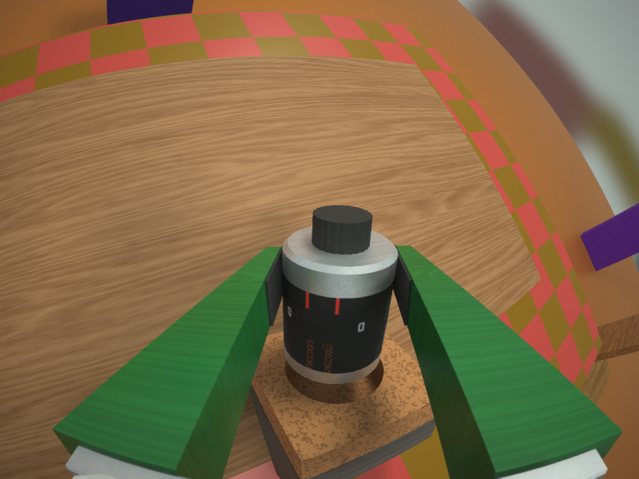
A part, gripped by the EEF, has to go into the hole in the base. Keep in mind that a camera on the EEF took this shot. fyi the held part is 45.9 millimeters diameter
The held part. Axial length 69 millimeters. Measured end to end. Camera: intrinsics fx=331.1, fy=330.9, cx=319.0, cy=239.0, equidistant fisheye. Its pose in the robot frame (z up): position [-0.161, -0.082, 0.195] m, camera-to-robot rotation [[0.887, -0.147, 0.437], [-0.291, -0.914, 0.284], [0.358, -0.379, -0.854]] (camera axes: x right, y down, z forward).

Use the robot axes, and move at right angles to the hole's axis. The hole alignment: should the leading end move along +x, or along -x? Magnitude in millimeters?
1 mm +x

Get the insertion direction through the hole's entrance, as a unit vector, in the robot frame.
[-0.01, -0.73, -0.69]

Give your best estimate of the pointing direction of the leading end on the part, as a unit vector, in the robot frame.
[-0.01, -0.73, -0.69]

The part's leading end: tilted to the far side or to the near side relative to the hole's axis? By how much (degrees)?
0 degrees

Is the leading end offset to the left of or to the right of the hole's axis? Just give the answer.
left

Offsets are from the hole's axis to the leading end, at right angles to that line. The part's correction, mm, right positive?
2 mm

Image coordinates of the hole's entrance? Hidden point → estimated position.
(334, 366)

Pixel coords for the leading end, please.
(332, 352)

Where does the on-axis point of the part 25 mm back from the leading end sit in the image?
(335, 309)

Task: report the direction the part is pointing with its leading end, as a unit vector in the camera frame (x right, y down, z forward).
[-0.04, 0.92, 0.38]

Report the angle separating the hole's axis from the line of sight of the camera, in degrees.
46

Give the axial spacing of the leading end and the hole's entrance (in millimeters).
9

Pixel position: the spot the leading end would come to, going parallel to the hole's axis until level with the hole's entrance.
(331, 365)
